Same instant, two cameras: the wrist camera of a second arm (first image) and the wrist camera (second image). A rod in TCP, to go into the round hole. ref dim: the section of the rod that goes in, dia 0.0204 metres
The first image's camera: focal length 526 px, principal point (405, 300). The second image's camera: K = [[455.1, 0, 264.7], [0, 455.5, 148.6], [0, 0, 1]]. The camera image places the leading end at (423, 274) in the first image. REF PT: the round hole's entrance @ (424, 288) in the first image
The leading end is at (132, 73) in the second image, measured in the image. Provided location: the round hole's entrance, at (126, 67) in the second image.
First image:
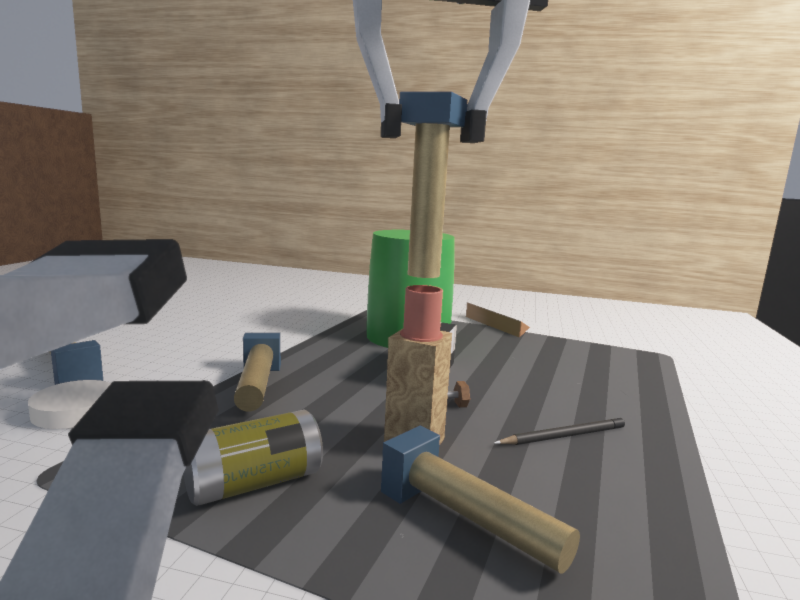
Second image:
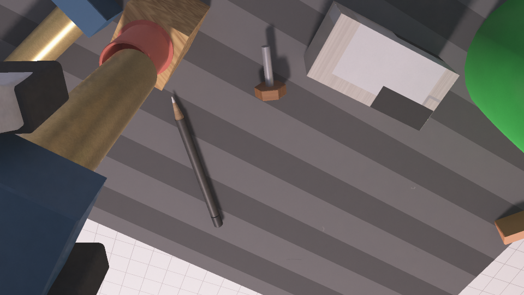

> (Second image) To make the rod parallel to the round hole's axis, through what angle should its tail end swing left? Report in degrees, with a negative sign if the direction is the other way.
0.0
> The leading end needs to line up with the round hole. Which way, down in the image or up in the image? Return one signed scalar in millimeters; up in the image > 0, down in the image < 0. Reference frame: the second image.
-0.1
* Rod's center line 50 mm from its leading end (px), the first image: (428, 194)
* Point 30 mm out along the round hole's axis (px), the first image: (427, 241)
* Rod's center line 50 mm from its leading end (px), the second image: (86, 124)
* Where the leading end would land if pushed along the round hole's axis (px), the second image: (137, 67)
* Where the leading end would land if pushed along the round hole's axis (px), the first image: (422, 287)
